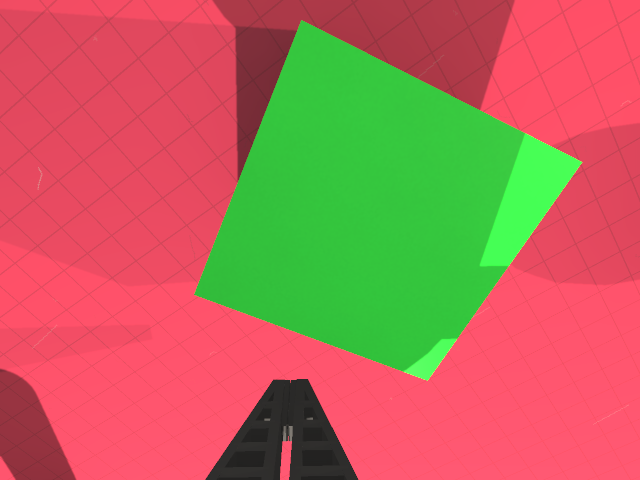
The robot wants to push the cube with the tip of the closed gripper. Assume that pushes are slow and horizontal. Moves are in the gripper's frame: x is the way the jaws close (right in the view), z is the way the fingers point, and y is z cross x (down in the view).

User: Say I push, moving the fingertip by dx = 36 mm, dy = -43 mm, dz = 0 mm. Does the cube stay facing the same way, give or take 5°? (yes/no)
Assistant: no
